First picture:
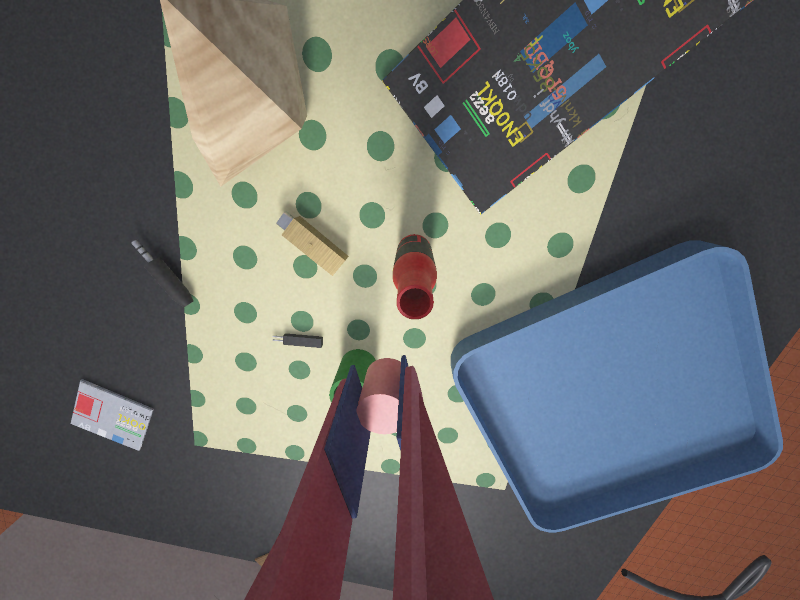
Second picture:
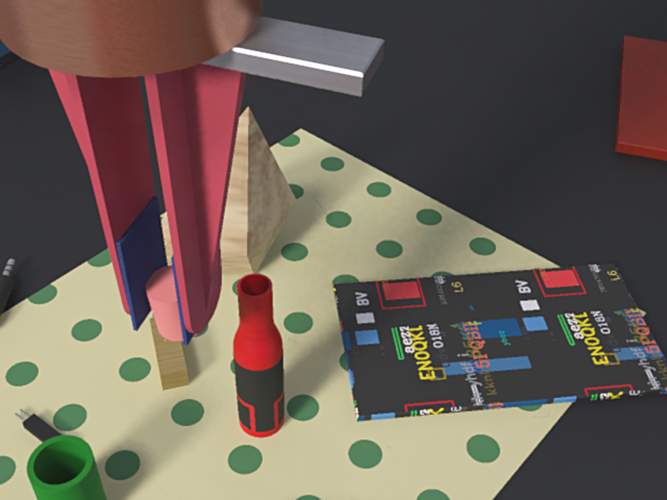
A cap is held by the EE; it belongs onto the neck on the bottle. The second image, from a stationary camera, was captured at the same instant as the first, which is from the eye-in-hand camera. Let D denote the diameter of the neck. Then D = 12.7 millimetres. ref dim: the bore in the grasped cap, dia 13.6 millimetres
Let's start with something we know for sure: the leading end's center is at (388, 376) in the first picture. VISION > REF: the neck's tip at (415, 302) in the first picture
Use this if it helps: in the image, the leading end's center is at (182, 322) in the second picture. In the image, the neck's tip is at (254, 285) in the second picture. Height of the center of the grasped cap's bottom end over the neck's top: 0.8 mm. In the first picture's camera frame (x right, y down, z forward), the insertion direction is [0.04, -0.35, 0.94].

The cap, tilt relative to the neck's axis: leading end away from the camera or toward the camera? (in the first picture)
Toward
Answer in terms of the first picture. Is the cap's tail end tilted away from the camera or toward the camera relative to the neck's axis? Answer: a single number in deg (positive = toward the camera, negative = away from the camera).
-4.5
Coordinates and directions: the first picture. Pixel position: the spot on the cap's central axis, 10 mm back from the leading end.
(385, 394)
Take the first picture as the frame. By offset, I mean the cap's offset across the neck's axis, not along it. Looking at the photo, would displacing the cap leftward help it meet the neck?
No
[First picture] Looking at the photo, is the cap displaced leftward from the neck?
Yes
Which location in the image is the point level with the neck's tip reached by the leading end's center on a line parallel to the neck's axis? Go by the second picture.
(182, 324)
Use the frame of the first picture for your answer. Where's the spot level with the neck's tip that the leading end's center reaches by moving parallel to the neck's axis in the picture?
(388, 375)
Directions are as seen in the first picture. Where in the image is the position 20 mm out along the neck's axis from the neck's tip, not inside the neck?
(415, 327)
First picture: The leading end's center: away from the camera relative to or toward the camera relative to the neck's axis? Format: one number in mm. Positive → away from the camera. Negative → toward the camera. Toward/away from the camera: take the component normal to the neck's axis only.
29.0
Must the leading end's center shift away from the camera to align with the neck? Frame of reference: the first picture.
No
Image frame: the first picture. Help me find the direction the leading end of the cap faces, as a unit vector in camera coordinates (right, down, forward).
[0.08, -0.42, 0.90]
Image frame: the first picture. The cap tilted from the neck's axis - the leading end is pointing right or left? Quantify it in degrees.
2.2° right
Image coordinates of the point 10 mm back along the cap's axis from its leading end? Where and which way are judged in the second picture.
(176, 303)
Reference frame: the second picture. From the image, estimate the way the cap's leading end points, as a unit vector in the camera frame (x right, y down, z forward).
[0.05, 0.70, 0.71]
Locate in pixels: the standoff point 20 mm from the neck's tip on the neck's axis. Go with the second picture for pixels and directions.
(252, 243)
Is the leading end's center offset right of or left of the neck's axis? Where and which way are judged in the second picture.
Left
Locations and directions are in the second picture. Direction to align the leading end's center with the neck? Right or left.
Right
